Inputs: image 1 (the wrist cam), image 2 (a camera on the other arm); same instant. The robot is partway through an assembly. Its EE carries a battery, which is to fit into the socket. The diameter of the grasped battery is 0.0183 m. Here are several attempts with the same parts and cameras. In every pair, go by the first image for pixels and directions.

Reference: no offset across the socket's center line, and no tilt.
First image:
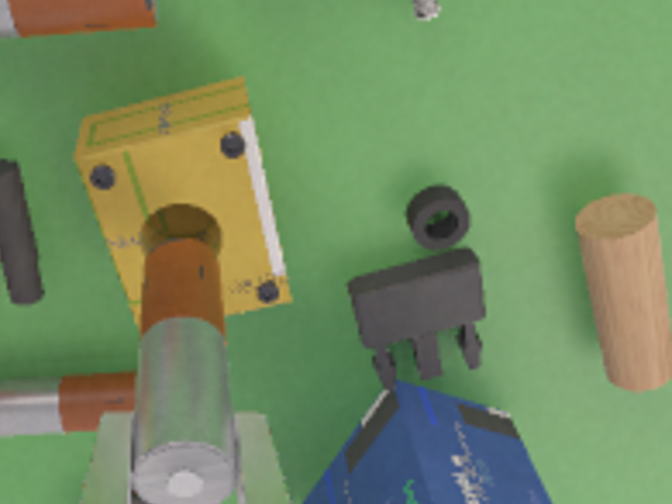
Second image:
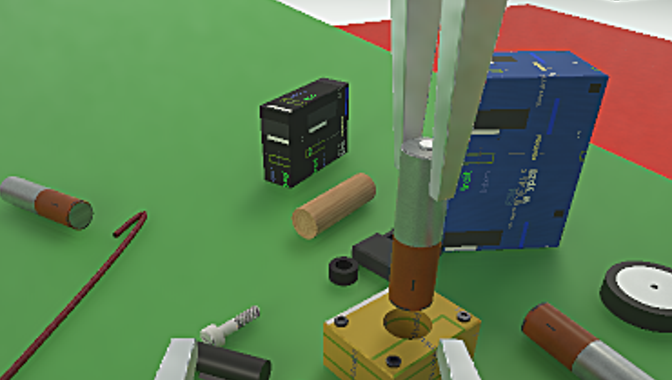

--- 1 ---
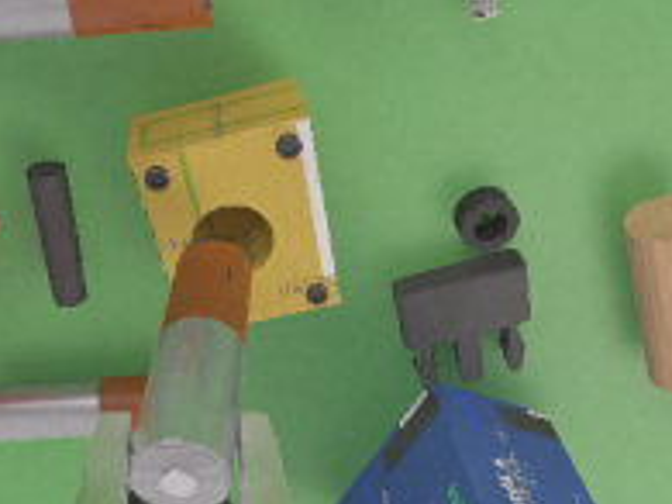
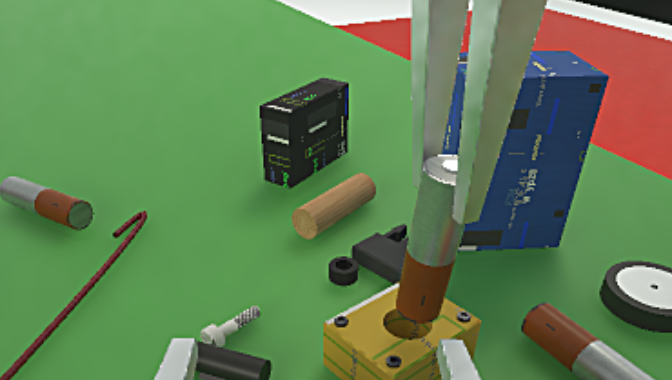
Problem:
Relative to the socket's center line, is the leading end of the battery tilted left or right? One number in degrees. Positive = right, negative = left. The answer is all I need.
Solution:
8
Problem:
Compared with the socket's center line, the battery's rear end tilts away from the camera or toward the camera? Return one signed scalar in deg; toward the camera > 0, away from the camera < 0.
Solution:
1

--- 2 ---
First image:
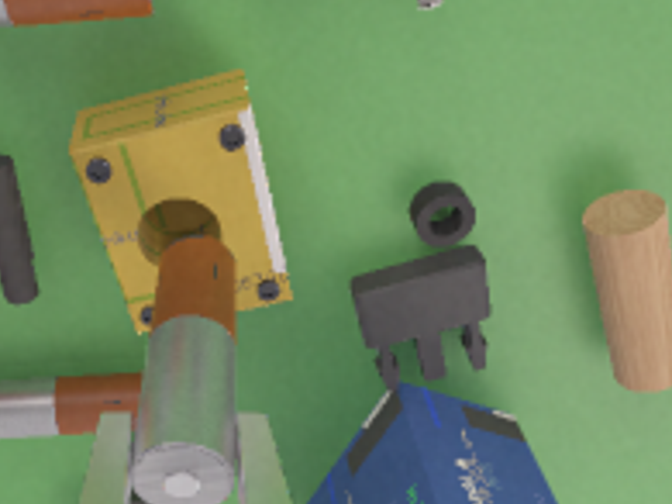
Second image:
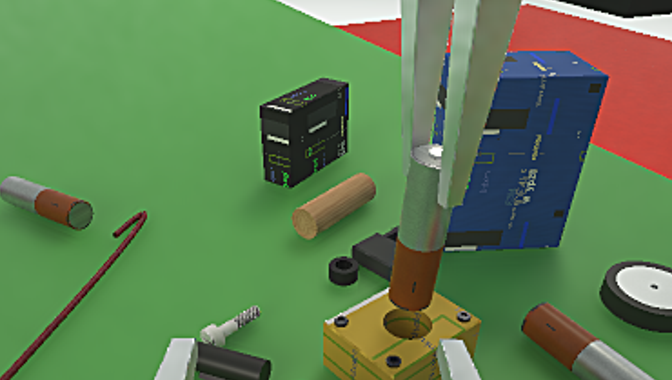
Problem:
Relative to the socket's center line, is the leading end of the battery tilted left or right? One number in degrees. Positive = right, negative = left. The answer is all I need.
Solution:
4
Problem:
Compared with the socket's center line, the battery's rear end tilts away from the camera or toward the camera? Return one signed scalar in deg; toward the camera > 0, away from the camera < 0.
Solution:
-1

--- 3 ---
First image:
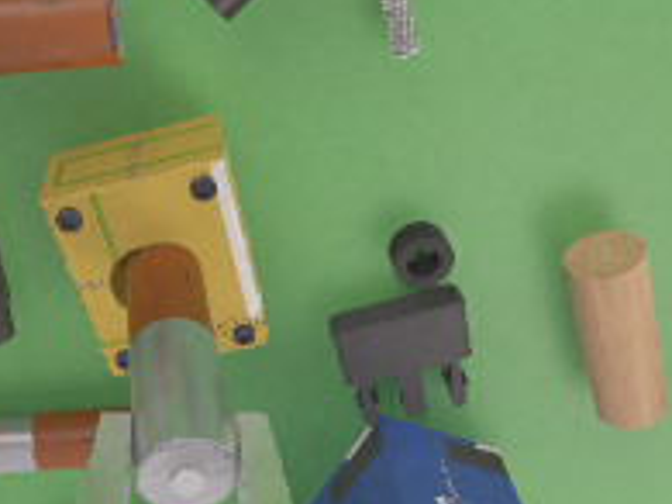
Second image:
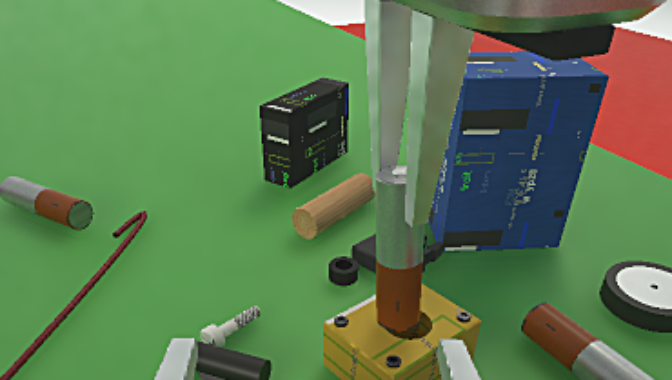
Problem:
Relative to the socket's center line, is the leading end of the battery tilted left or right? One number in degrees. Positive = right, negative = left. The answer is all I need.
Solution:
-4
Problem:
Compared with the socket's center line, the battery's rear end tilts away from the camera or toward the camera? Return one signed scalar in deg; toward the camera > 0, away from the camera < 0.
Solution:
2

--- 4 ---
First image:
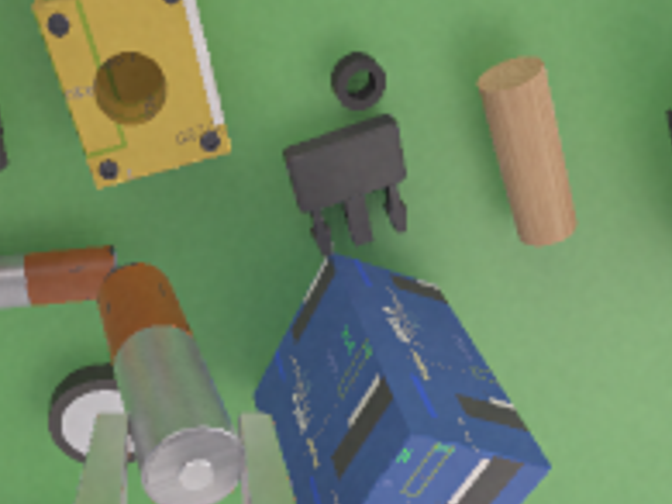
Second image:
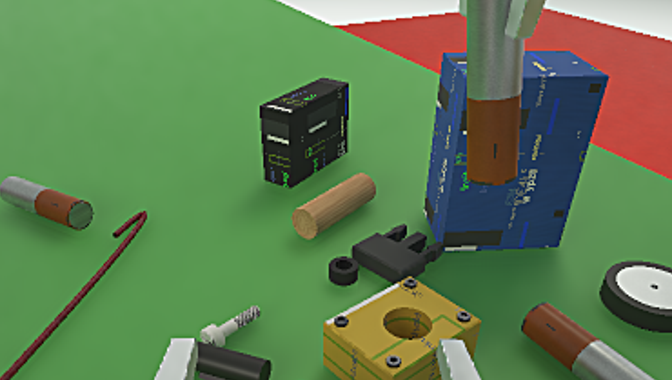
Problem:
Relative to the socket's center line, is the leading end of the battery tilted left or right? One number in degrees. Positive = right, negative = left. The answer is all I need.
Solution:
-8
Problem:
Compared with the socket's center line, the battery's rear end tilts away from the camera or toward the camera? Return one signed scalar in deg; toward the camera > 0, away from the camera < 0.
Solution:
4

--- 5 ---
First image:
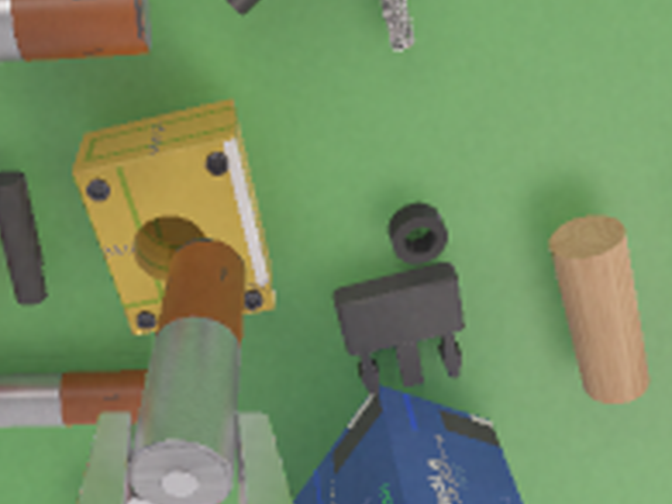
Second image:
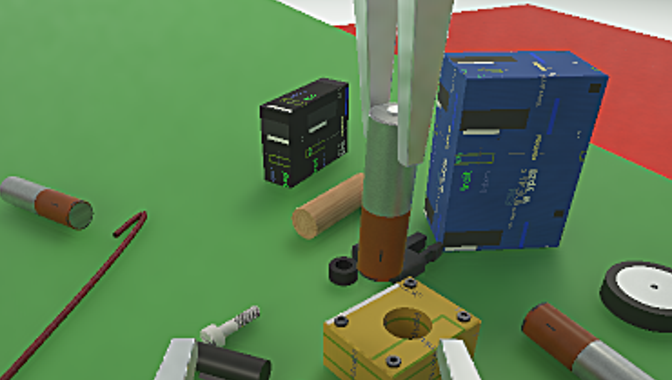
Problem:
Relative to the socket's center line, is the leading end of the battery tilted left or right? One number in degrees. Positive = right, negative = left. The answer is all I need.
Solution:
3
